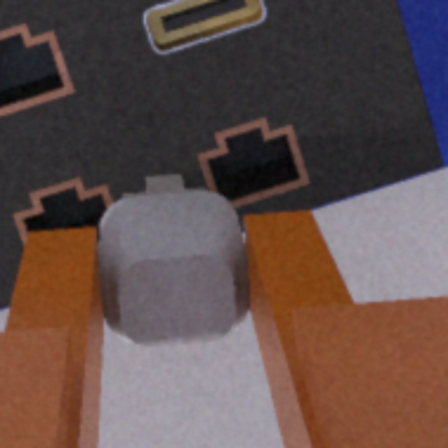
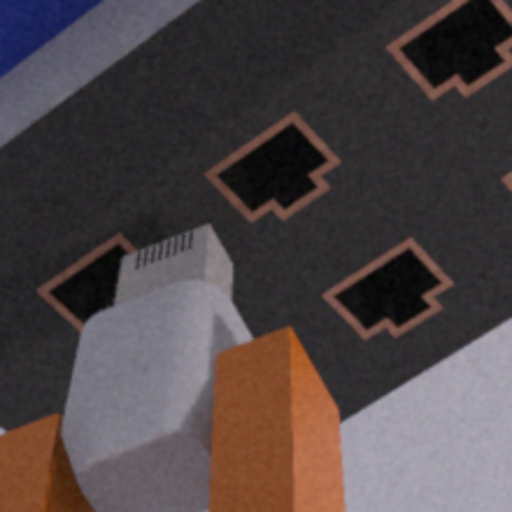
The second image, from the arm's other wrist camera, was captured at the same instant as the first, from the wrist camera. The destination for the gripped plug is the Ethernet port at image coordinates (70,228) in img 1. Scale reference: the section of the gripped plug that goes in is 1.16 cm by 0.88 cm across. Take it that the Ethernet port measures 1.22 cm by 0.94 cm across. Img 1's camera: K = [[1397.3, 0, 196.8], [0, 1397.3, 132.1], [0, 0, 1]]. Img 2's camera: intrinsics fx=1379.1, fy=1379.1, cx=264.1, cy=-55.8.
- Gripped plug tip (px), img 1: [166, 212]
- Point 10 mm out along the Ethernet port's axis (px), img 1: [67, 249]
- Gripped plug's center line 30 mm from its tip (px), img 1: [175, 284]
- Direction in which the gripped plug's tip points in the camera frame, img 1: [-0.06, -0.23, 0.97]
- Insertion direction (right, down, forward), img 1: [-0.05, -0.22, 0.97]
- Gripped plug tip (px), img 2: [178, 259]
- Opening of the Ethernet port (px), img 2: [272, 167]
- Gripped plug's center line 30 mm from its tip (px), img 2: [157, 440]
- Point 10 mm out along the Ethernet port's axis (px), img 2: [272, 215]
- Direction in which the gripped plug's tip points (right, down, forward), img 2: [0.01, -0.40, 0.92]
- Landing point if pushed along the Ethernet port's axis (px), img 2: [181, 227]
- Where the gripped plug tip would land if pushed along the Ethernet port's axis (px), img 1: [164, 200]
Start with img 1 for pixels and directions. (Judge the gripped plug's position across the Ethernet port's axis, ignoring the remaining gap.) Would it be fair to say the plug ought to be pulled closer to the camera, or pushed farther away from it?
pushed
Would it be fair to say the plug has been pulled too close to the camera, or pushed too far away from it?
pulled
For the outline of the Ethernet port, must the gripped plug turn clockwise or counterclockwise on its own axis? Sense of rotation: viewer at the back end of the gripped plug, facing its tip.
Counterclockwise
